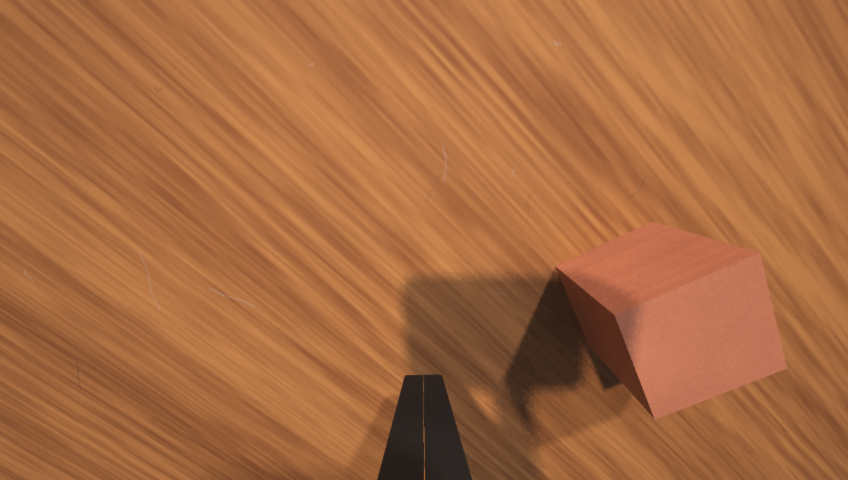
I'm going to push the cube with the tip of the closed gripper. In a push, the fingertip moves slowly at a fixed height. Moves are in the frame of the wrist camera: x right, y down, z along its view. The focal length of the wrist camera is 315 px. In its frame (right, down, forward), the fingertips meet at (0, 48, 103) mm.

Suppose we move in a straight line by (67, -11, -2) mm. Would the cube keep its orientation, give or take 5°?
No
